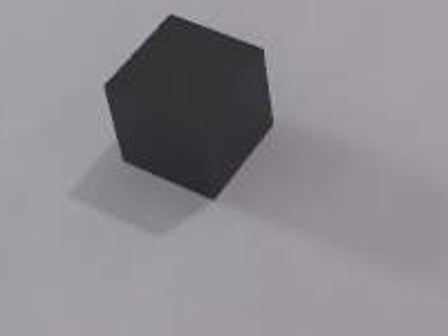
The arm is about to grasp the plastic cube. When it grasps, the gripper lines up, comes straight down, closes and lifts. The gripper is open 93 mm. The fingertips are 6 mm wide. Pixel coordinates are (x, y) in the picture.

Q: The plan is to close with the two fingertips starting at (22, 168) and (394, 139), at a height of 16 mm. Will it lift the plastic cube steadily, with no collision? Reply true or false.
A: false
